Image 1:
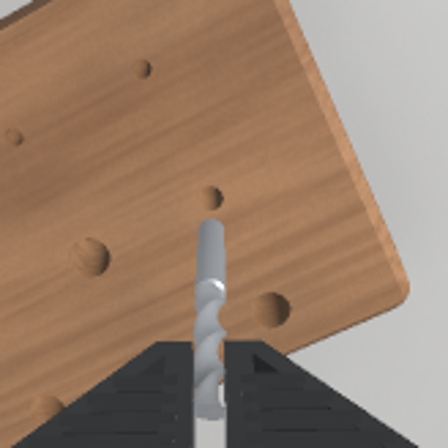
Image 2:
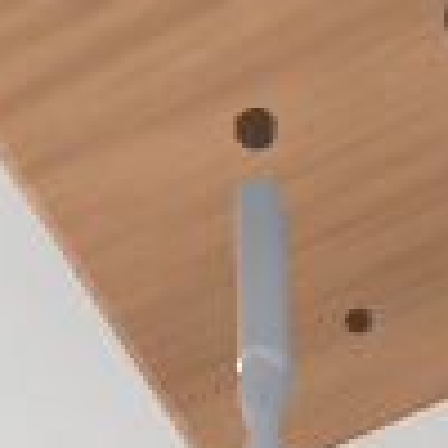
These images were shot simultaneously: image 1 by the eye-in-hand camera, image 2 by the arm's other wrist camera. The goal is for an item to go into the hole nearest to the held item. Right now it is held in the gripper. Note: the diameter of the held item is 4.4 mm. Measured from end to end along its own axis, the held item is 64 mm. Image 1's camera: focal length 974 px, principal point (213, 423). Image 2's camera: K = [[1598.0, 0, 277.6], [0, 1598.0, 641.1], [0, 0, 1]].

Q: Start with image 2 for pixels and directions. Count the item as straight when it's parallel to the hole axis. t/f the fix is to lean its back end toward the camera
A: true
